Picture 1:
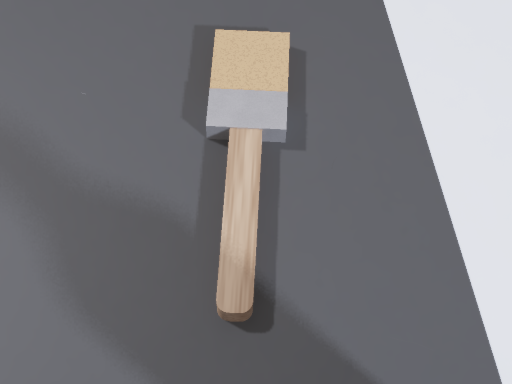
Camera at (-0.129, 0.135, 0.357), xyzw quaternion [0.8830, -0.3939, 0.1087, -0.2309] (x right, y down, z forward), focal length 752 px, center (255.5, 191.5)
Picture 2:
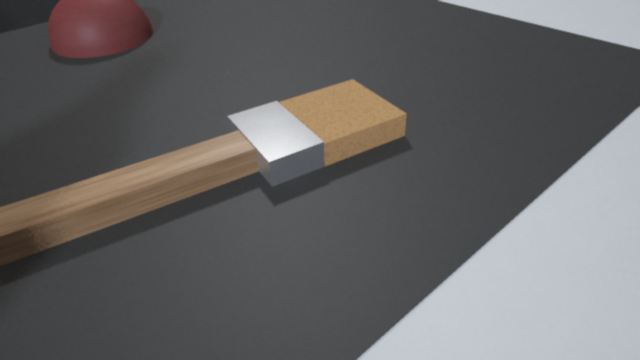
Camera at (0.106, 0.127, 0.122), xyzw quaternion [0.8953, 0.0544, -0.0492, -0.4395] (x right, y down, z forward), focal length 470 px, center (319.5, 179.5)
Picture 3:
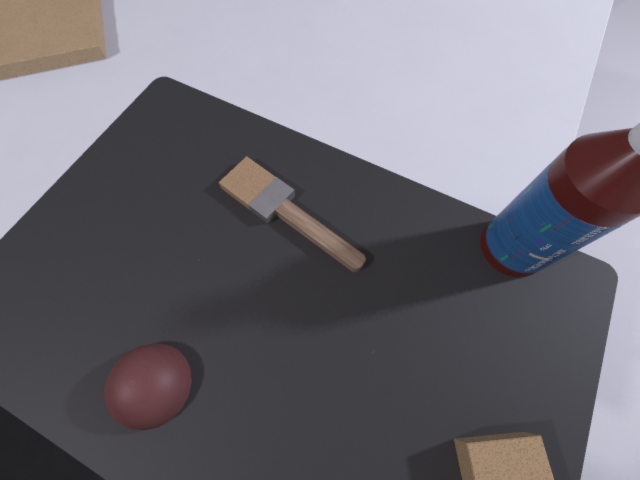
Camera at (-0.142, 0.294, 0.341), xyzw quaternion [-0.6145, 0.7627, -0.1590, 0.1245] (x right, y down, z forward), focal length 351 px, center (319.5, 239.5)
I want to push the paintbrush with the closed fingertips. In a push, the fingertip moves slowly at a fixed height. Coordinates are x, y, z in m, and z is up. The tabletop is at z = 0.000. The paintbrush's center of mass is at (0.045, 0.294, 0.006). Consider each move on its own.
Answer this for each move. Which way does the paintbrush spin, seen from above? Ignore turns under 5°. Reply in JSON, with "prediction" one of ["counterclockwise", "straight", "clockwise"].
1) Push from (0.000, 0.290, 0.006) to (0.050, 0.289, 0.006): {"prediction": "counterclockwise"}
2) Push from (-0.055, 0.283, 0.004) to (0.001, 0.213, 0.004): {"prediction": "counterclockwise"}
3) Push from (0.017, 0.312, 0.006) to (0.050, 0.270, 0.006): {"prediction": "counterclockwise"}
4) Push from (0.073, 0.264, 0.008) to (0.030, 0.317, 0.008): {"prediction": "counterclockwise"}
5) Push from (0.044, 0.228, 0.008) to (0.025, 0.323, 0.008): {"prediction": "clockwise"}
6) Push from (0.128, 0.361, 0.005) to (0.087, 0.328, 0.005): {"prediction": "straight"}
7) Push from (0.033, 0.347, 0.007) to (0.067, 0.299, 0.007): {"prediction": "clockwise"}
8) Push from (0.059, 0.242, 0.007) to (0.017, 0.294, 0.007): {"prediction": "clockwise"}
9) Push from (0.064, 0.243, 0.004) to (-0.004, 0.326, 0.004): {"prediction": "clockwise"}
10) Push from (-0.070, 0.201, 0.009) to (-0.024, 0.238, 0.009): {"prediction": "straight"}
